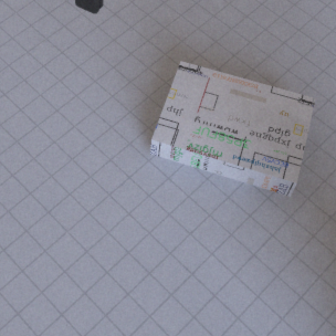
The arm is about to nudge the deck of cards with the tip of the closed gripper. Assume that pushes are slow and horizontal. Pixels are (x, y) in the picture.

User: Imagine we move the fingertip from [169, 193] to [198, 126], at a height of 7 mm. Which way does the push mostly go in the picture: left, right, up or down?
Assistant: up

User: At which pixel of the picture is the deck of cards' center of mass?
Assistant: [233, 125]

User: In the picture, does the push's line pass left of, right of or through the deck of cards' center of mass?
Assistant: Left of it

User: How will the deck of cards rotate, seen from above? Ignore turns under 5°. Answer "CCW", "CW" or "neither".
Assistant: CW
